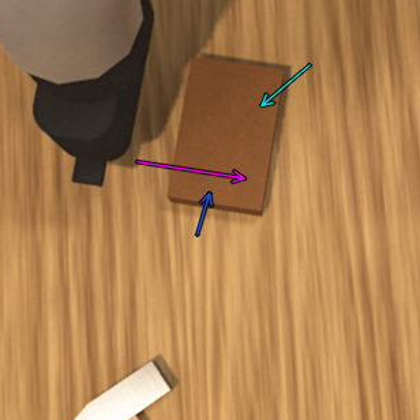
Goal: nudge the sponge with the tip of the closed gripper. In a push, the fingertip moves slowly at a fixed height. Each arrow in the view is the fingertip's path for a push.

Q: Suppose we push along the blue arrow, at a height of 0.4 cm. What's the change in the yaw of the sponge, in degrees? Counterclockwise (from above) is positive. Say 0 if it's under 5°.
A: 0
